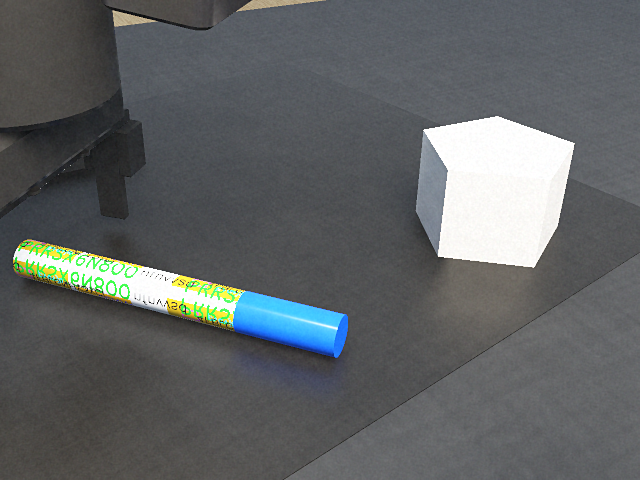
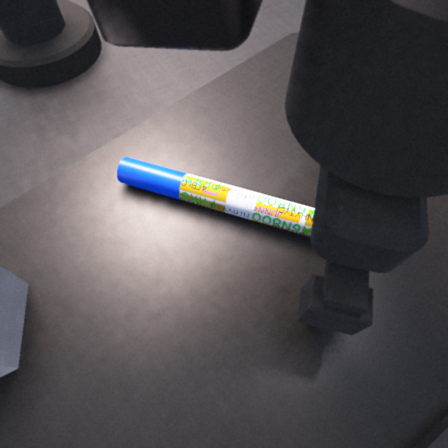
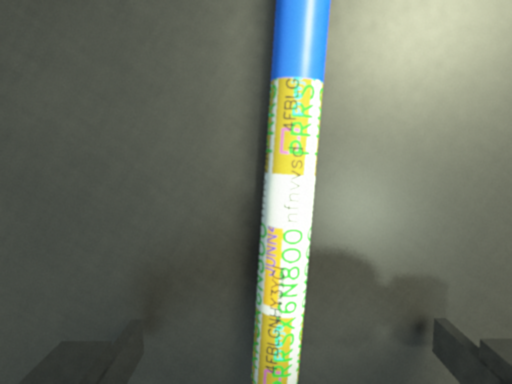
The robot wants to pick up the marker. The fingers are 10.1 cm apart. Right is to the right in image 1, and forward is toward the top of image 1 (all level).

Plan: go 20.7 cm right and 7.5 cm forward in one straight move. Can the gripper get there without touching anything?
No
